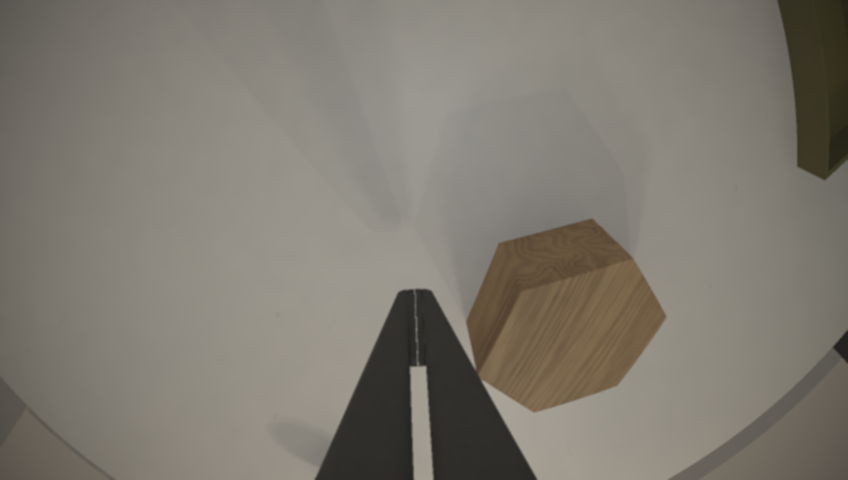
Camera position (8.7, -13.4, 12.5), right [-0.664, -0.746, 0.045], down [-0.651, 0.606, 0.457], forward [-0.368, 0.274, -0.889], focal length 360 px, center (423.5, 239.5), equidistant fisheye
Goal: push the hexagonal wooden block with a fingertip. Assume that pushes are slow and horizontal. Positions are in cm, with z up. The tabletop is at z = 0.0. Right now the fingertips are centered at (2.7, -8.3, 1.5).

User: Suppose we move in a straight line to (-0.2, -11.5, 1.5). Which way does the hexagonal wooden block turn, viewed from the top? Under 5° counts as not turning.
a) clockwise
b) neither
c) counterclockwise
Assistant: a

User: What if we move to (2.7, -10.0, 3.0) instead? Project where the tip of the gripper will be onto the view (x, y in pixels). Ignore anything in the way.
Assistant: (456, 290)
